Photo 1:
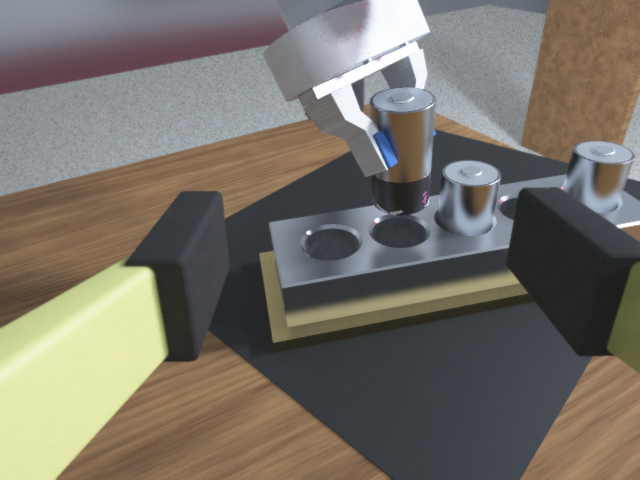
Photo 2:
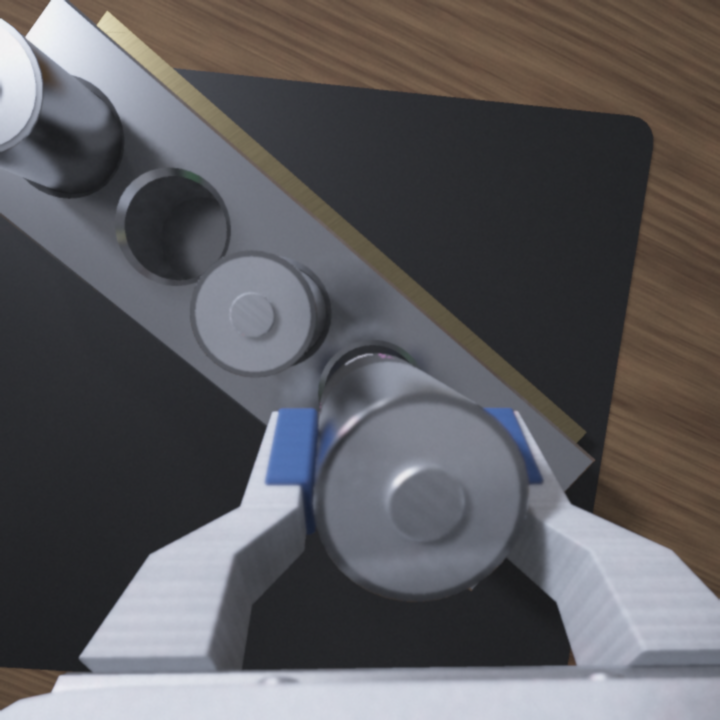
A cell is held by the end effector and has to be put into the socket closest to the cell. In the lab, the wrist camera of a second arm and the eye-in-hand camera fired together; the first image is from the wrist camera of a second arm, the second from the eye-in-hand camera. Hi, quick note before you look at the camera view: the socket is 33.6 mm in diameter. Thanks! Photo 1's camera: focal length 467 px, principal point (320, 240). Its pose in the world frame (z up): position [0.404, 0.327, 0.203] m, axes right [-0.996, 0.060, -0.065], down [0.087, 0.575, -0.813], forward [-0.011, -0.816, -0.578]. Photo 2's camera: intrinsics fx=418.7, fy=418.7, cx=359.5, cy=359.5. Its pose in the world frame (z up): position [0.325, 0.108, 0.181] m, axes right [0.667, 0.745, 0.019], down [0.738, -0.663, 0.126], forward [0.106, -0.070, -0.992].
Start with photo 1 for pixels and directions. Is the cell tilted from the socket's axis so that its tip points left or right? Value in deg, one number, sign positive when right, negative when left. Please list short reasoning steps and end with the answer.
Tip at (400, 199)
50 mm back along its center line: (401, 119)
If it were straight, that would be at (403, 116)
The difference has a component of 1.6 px left
At about 1.94 px/mm, that's 1.6 / 1.94 = 0.8 mm
Its tail end leans asin(0.8 / 50) = 1° that way, so its tip points right
Answer: 1
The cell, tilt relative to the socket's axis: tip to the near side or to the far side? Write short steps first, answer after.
If it were straight, the cell would be seen about 59° from end-on
It's seen about 56° from end-on
Its tail end leans 59 - 56 = 3° to the near side, so its tip points to the far side
Answer: far side
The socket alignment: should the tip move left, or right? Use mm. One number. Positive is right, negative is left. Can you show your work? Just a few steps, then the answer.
Tip at (400, 199), socket at (399, 229)
Gap along the axis ≈ 21.7 mm
Pushed straight in, it lands at (399, 229)
Its miss has a component of 0.1 px left
Scale that way ≈ 1.65 px/mm
Offset = 0.1 / 1.65 = 0.1 mm
Answer: 0.1
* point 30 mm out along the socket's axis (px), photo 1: (400, 186)
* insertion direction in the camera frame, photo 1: [0.06, 0.81, 0.58]
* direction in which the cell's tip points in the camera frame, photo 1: [0.09, 0.78, 0.62]
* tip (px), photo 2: (376, 409)
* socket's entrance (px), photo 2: (372, 393)
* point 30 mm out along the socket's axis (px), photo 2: (377, 416)
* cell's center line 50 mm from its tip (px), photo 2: (409, 473)
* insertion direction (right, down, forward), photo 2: [-0.02, -0.13, 0.99]
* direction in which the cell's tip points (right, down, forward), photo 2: [-0.08, -0.11, 0.99]
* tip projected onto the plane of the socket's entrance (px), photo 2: (372, 393)
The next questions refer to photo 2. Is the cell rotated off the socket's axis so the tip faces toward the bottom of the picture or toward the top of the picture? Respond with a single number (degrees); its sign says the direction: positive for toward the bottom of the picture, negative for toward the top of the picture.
1
